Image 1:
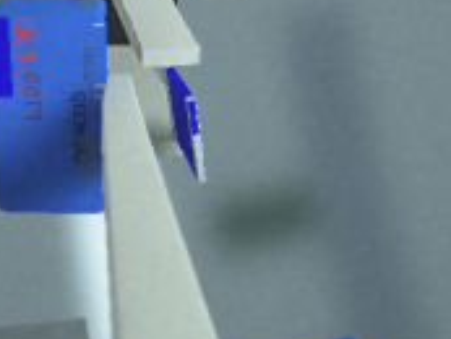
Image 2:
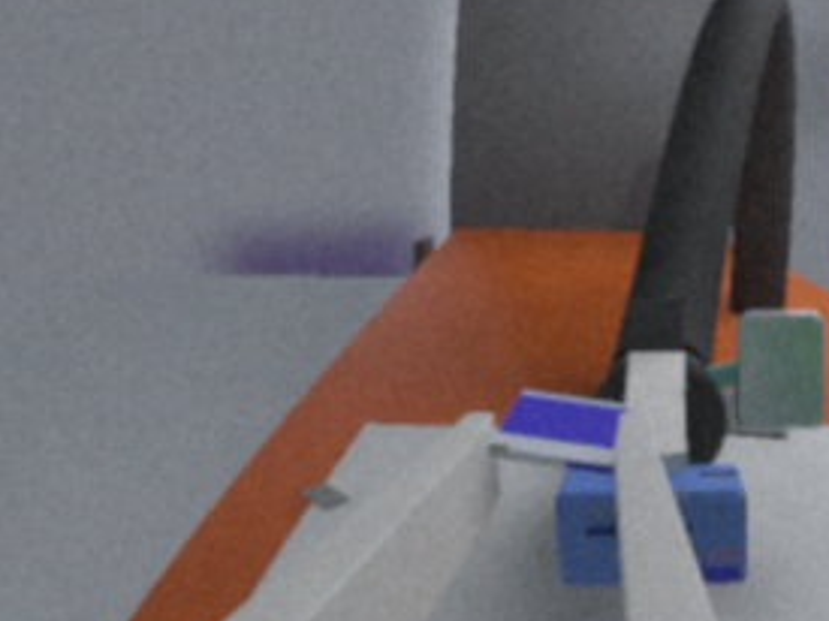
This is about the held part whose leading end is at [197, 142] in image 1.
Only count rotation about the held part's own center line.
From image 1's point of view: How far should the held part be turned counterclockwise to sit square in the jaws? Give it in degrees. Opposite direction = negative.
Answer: -9
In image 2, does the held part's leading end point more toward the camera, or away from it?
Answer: Away
